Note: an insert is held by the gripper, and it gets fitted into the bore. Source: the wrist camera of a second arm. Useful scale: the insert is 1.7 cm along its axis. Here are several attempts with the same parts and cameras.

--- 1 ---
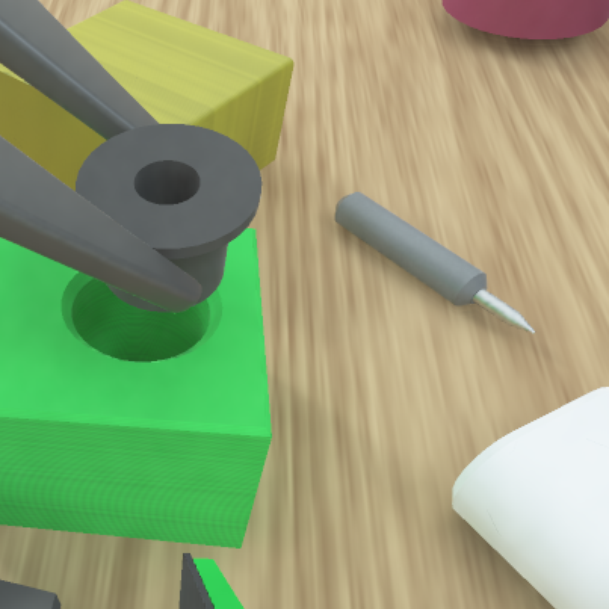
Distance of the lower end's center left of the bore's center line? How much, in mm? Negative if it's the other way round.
-3

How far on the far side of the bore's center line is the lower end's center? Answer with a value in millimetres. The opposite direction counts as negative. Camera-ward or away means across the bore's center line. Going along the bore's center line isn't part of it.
2

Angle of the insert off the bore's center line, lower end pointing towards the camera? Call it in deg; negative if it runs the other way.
-7

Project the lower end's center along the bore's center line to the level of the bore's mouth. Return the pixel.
(159, 297)

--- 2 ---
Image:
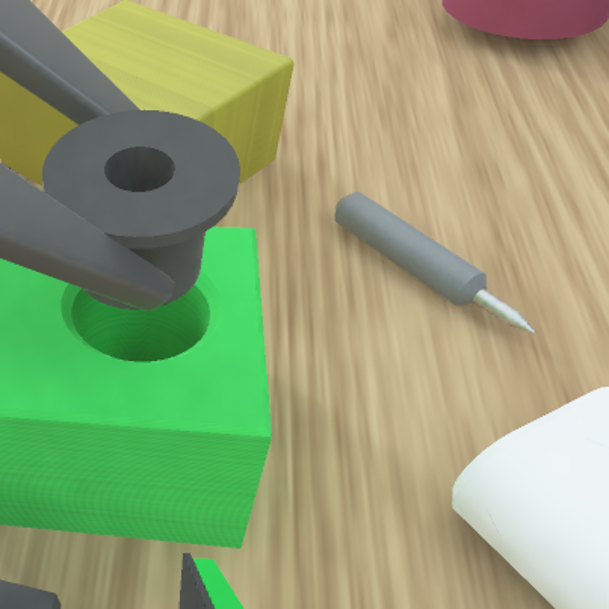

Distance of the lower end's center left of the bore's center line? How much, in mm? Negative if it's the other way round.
1

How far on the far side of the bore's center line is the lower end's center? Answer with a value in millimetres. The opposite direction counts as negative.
-4

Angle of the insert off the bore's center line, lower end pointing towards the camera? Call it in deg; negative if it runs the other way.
-5

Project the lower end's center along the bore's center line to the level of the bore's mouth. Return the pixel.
(132, 321)

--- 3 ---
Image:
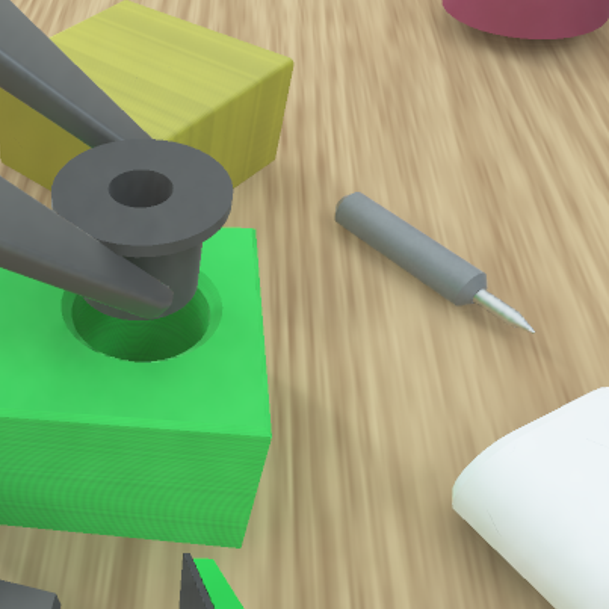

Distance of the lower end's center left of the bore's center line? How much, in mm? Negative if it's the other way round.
1

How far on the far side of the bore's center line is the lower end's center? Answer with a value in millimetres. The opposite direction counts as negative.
0

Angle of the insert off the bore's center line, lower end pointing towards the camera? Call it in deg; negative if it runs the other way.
0

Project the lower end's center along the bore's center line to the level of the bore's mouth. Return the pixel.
(135, 303)

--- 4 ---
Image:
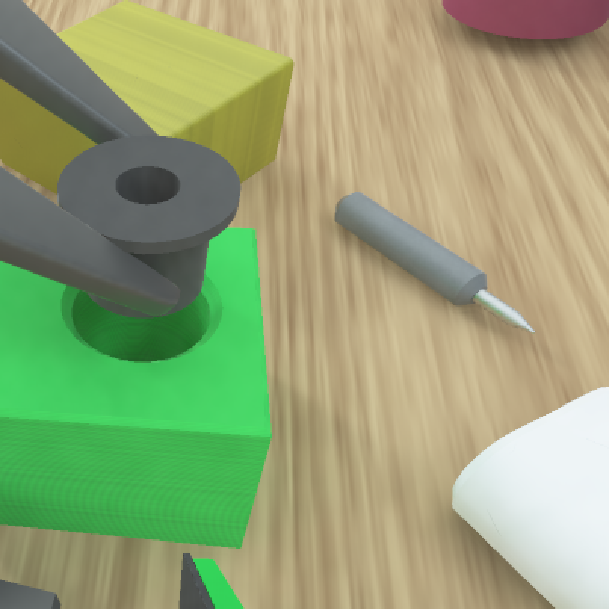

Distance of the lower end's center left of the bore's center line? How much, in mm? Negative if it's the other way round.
0

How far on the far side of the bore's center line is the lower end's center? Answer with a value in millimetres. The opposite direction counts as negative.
0

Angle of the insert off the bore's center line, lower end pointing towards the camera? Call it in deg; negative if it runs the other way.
0

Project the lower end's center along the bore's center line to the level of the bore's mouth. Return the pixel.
(140, 303)

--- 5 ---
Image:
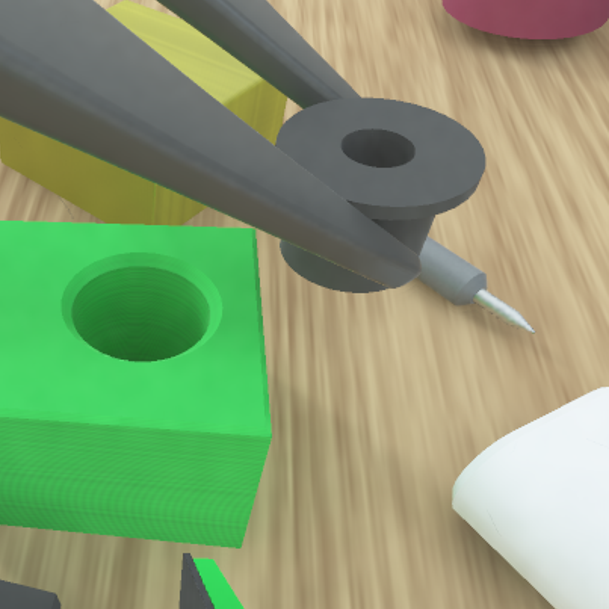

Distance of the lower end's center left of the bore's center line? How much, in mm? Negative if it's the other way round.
-29

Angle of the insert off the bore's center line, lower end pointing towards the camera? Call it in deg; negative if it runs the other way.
0

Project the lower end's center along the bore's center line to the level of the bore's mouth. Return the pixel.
(329, 305)

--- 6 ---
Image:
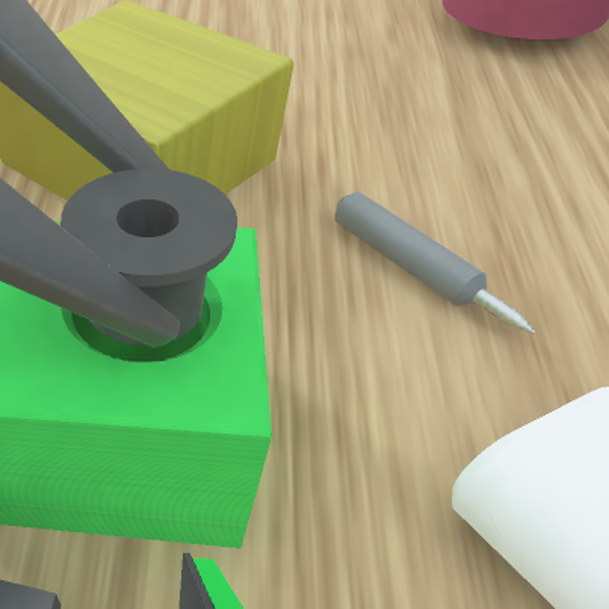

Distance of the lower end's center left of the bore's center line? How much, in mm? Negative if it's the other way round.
0

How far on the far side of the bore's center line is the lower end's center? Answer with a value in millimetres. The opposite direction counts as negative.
0

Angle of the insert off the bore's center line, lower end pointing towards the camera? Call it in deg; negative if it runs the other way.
0

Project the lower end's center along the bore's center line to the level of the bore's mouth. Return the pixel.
(142, 304)

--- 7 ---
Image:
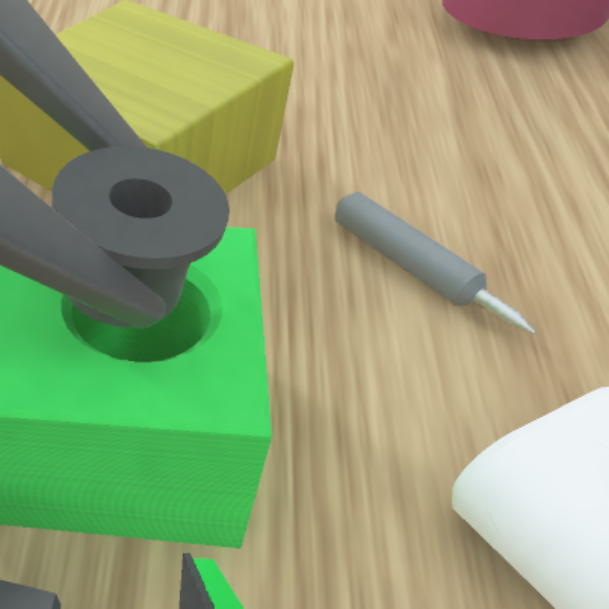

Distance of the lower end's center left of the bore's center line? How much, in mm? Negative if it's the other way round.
3

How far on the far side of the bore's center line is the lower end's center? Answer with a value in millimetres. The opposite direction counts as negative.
0

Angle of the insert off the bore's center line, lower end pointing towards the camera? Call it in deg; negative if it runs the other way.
-1

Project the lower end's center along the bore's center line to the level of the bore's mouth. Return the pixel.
(120, 301)

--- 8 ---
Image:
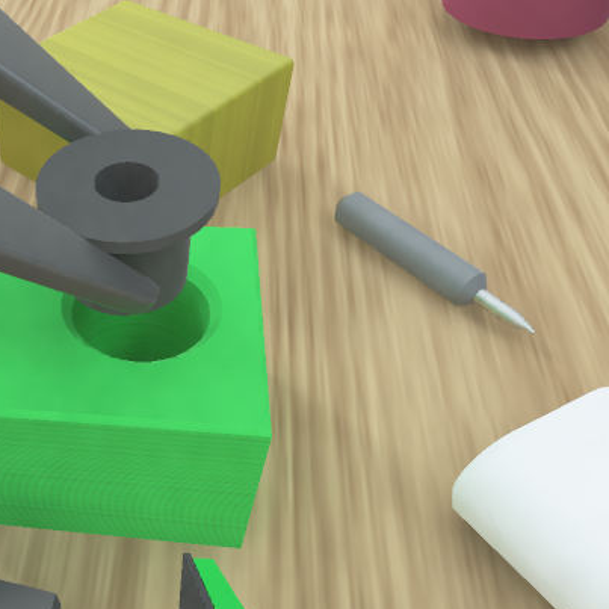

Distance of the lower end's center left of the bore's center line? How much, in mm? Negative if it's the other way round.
3

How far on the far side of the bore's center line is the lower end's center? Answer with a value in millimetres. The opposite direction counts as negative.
-1

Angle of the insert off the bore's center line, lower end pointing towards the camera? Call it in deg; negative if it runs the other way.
-2

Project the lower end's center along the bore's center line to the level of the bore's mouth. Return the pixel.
(124, 306)
